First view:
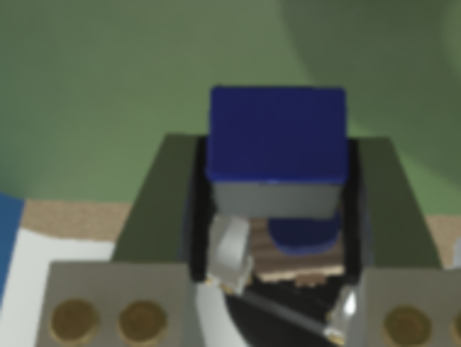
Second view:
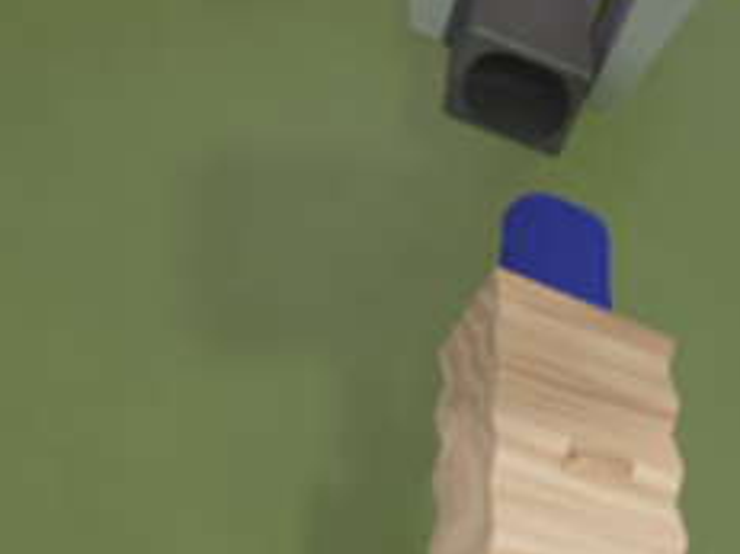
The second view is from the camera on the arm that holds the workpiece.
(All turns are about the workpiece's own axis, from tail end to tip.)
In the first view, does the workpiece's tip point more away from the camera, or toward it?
Toward
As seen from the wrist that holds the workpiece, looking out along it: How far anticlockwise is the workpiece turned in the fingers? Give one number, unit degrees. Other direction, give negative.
-30
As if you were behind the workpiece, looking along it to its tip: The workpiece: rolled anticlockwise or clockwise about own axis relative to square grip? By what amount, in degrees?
Clockwise, 30 degrees
